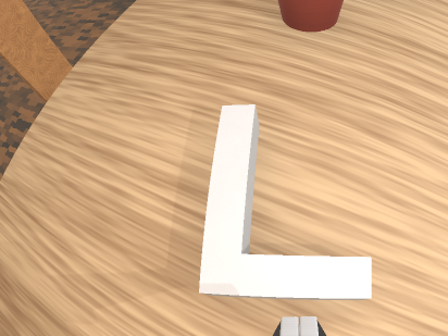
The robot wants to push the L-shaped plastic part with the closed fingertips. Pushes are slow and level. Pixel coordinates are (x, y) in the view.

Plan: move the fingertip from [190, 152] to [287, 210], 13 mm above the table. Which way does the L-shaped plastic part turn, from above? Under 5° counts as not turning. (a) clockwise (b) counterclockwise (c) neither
a
